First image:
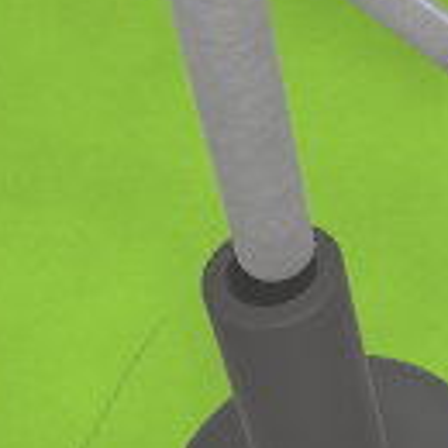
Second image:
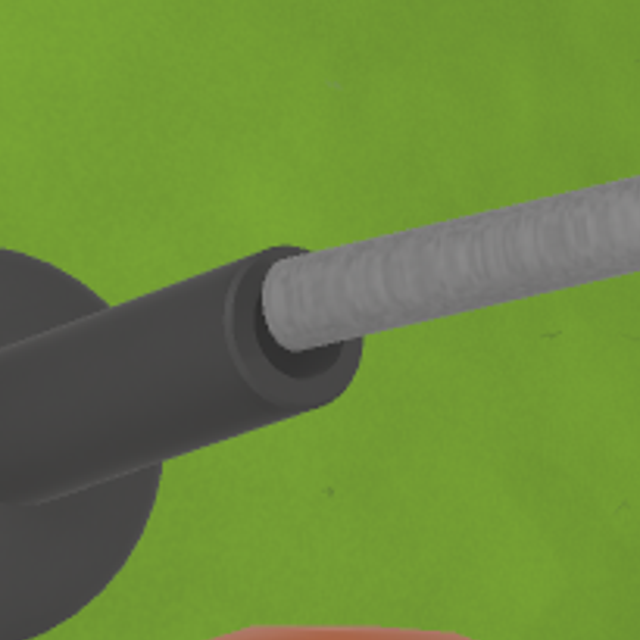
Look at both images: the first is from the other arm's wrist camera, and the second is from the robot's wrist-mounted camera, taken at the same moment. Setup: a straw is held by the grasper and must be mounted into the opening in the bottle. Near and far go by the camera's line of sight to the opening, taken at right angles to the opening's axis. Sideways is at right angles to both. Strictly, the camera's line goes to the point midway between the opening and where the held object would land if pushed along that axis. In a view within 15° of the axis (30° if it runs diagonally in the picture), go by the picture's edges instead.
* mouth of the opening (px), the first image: [271, 270]
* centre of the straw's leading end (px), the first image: [275, 246]
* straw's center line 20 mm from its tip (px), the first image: [251, 143]
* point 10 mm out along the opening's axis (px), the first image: [253, 202]
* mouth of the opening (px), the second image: [300, 325]
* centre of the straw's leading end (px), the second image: [291, 304]
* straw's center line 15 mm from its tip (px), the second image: [465, 263]
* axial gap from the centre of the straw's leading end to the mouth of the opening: 1.1 mm
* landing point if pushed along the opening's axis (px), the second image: [281, 308]
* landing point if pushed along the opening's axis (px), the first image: [277, 253]

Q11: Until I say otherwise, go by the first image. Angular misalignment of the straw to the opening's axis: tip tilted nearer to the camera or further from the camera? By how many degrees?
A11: further, 14°

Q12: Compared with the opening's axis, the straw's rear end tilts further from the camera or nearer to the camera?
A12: nearer

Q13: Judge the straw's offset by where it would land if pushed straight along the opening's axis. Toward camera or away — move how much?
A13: 2.0 mm toward the camera.

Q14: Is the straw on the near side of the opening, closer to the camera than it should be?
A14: No
